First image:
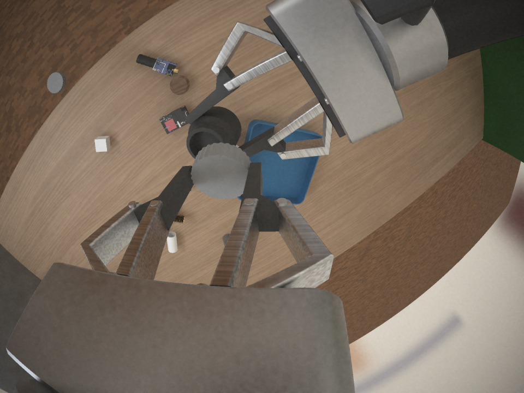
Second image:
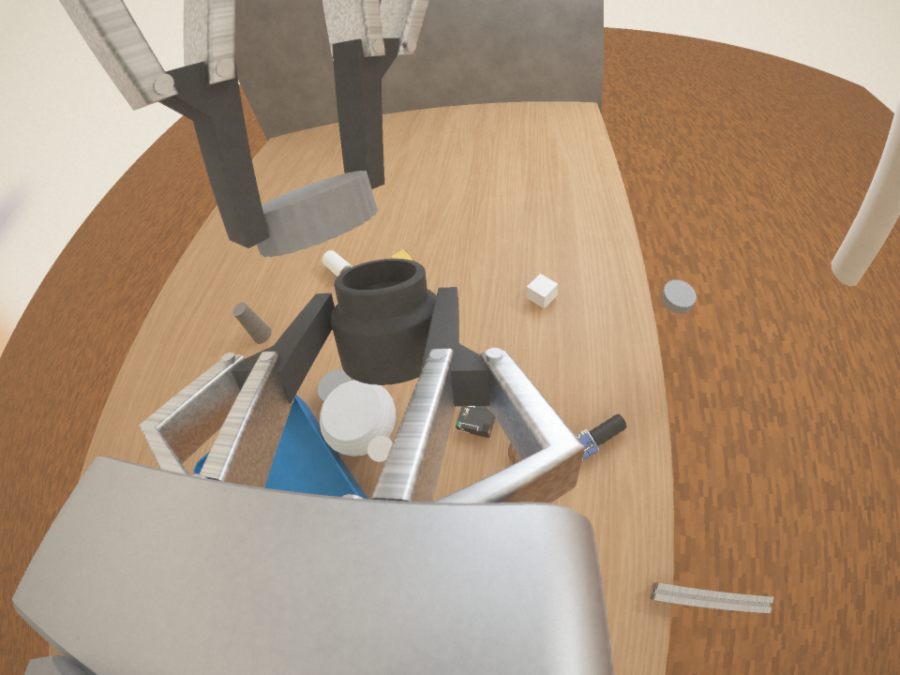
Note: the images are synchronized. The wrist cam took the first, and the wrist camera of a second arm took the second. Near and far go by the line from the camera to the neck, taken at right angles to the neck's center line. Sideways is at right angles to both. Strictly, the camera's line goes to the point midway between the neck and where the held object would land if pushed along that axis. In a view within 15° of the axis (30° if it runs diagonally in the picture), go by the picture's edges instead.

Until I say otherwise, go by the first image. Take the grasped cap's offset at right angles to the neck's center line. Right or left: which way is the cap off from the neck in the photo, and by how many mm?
Right, 19 mm
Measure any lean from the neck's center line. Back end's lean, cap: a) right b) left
a
